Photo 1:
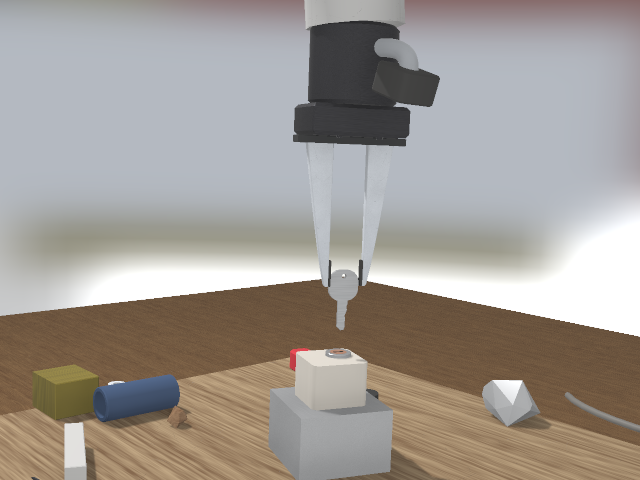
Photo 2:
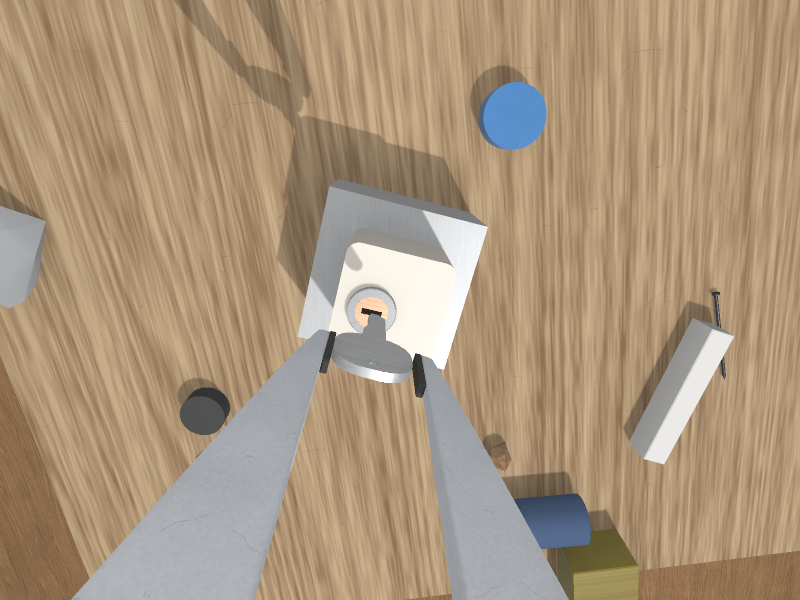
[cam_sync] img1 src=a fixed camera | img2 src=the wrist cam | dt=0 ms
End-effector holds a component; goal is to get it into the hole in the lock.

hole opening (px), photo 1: (338, 351)
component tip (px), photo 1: (341, 329)
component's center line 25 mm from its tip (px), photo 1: (342, 300)
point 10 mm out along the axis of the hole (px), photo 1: (338, 340)
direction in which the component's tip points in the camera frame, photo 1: [-0.04, 0.99, 0.12]
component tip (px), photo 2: (374, 316)
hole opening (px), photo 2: (371, 312)
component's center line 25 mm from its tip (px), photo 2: (373, 340)
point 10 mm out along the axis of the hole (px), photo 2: (370, 320)
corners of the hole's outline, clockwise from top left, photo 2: (362, 307), (382, 312), (380, 317), (360, 313)
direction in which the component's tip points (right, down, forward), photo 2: [-0.03, -0.30, 0.95]
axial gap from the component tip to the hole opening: 20.3 mm
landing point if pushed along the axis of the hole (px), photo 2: (375, 301)
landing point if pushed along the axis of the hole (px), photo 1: (340, 353)
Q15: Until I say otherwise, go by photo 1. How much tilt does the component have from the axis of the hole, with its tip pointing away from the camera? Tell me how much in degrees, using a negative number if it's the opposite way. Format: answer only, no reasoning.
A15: 0
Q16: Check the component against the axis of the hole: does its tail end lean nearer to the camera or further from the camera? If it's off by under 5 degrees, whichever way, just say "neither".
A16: neither
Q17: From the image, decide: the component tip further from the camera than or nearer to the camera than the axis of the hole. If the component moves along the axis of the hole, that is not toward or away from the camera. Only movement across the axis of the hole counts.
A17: nearer
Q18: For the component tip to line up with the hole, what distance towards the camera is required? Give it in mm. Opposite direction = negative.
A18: -5.2
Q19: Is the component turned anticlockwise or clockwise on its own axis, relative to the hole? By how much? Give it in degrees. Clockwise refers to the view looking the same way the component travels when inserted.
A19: 2 degrees clockwise
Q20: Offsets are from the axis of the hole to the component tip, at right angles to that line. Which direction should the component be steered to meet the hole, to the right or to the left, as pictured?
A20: It should be steered to the left.
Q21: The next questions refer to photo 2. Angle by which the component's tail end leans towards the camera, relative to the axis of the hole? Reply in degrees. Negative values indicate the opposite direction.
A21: 0
